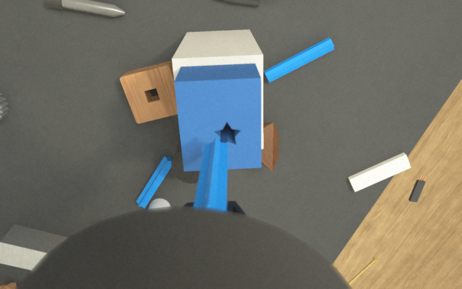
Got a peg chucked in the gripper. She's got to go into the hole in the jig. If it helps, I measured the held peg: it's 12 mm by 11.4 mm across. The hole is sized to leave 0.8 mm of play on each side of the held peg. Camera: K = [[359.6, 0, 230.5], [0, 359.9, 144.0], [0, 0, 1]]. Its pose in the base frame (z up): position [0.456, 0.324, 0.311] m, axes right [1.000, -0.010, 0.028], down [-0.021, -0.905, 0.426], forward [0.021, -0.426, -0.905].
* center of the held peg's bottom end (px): [216, 147]
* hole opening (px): [227, 135]
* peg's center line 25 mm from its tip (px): [214, 168]
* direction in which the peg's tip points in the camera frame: [0.00, -0.38, 0.93]
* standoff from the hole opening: 20.5 mm
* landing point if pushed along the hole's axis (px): [217, 131]
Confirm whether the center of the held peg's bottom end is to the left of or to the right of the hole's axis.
left
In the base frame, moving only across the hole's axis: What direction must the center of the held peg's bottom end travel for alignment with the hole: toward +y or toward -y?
-y
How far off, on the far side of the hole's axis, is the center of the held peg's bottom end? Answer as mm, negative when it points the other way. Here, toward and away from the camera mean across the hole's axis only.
-2.2
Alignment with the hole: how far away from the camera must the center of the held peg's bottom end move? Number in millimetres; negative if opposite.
2.2
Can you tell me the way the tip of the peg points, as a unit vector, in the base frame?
[0.03, -0.05, -1.00]
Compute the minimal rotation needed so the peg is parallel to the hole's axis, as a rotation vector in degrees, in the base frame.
[3, 2, 0]
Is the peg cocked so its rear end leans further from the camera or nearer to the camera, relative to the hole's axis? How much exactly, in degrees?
nearer, 3°
